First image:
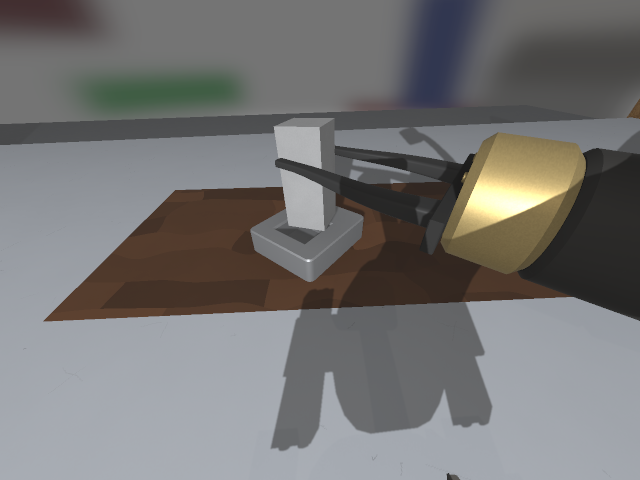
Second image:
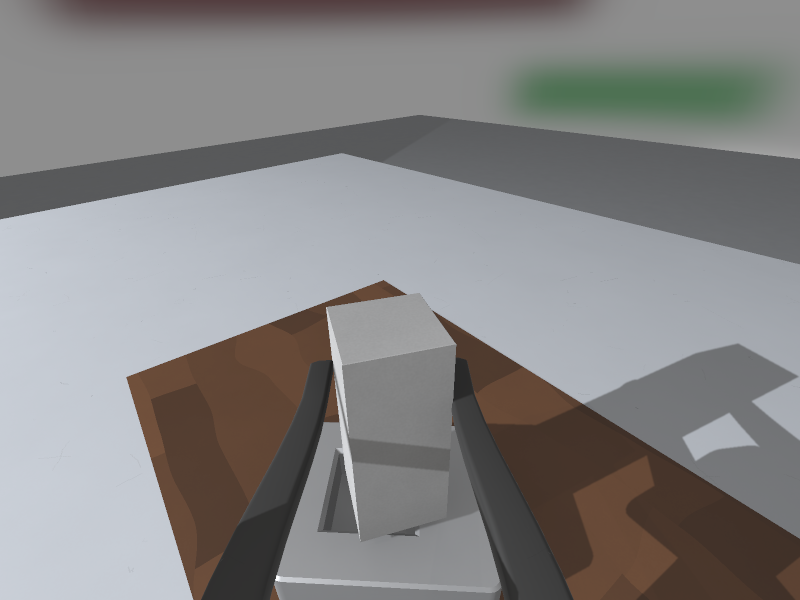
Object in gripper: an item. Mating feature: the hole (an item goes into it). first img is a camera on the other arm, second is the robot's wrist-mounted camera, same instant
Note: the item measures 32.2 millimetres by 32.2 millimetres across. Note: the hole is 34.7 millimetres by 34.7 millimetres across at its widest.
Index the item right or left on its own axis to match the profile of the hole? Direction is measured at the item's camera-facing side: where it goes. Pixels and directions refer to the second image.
Left

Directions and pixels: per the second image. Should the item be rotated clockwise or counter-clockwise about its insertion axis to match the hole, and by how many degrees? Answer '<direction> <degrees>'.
clockwise 19

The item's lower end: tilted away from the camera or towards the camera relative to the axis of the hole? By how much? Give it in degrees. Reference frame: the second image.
2° towards

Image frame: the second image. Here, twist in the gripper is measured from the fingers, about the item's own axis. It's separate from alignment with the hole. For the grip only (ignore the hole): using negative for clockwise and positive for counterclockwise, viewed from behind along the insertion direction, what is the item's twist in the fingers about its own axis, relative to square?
16°

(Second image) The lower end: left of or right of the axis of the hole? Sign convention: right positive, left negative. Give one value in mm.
7.7

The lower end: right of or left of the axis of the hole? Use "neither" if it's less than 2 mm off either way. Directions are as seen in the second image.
Right

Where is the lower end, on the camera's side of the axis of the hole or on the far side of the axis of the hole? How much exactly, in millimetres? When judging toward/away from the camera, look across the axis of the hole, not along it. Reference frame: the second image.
5.8 mm to the camera's side

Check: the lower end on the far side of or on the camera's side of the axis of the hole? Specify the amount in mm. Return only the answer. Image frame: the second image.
5.8 mm to the camera's side

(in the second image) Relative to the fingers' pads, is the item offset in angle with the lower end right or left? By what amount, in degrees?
0°

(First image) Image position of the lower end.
(312, 218)

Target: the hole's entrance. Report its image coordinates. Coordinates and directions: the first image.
(302, 225)

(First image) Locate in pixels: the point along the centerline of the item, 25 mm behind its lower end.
(310, 192)

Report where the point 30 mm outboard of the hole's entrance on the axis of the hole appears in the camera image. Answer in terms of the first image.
(300, 194)

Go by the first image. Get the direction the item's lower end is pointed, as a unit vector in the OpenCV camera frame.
[0.05, 0.81, 0.58]

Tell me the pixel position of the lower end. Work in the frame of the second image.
(392, 491)

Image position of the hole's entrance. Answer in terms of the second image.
(373, 487)

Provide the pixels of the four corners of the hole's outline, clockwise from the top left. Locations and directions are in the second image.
(338, 450), (416, 453), (414, 531), (322, 527)

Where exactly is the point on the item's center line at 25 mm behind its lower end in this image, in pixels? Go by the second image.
(390, 446)

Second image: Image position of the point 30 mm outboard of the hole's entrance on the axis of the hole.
(369, 437)

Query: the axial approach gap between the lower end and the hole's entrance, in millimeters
4.6

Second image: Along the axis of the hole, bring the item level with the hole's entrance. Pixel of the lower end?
(393, 499)

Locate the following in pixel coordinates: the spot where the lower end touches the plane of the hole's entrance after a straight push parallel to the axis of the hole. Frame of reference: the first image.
(313, 223)

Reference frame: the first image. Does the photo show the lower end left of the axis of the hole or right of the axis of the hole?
Right

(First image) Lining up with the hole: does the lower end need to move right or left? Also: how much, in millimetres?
9.2 mm left
